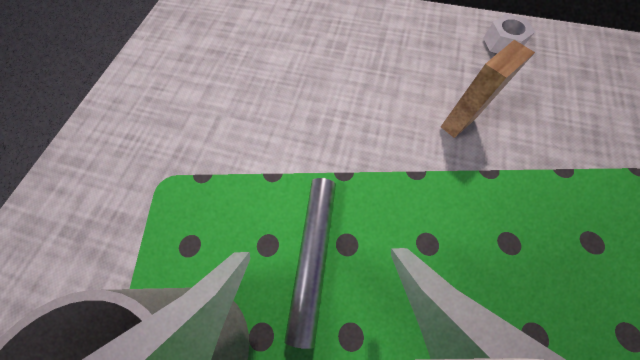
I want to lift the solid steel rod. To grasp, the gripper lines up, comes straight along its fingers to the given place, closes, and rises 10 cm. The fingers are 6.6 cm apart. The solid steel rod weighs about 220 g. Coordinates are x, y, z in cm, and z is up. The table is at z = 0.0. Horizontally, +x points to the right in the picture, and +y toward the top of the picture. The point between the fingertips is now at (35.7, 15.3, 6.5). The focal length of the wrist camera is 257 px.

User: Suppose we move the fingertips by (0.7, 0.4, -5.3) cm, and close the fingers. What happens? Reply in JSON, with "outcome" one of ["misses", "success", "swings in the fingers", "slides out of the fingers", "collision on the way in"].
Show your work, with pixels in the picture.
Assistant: Open fingertips: (282, 257) and (382, 255)
Their height above the table: 1.1 cm
Way in: clear.
The fingers overlap it by 1.0 cm from their tips.
Width at the pads: 1.7 cm
Once gripped, the pads press on it about 10° from head-on.
Weight: about 220 g
Center of mass: (312, 254)
The pads can hold that.
Answer: {"outcome": "success"}

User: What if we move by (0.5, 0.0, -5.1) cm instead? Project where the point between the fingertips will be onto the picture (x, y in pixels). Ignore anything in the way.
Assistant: (329, 262)

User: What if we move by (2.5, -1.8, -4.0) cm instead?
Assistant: (365, 292)

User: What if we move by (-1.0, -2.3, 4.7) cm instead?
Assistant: (278, 324)

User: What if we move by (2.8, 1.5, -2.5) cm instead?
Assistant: (370, 231)
